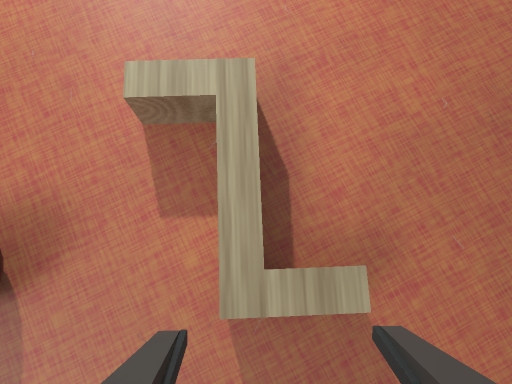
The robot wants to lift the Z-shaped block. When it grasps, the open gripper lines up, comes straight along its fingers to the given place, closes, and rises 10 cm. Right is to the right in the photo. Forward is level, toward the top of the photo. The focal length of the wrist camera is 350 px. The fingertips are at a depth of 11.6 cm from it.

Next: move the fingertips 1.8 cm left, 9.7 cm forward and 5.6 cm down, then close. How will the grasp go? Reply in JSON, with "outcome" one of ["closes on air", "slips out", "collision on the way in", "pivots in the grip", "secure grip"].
{"outcome": "secure grip"}

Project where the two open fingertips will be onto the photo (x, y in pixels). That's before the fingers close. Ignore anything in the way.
[179, 128] and [291, 127]

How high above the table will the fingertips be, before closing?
2.4 cm

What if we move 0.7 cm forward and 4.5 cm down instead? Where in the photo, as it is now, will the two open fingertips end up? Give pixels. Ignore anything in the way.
[205, 302] and [337, 300]
